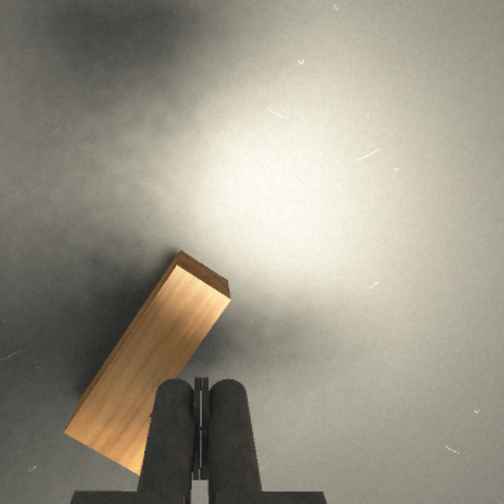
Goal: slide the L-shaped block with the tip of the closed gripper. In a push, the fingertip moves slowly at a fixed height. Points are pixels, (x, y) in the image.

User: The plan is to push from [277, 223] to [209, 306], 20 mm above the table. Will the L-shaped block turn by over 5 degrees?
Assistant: No.
